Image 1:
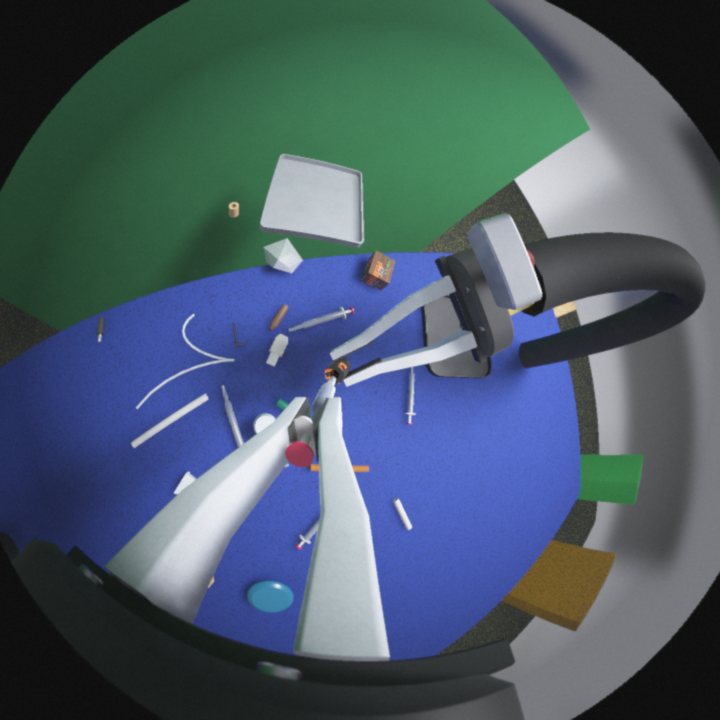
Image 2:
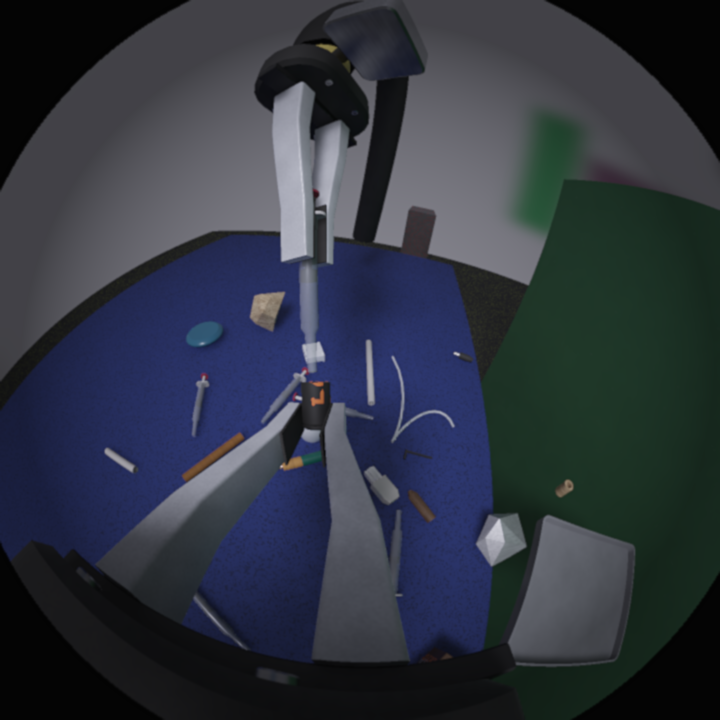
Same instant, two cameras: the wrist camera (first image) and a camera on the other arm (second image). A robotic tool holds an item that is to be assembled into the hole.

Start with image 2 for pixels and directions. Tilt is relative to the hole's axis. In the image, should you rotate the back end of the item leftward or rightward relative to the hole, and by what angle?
Rightward, 3°
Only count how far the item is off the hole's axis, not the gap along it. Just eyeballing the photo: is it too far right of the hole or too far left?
It's too far left.
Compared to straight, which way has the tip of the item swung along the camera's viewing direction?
Away from the camera
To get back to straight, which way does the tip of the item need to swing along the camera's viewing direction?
Toward the camera
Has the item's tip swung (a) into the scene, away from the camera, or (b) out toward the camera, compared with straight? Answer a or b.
a
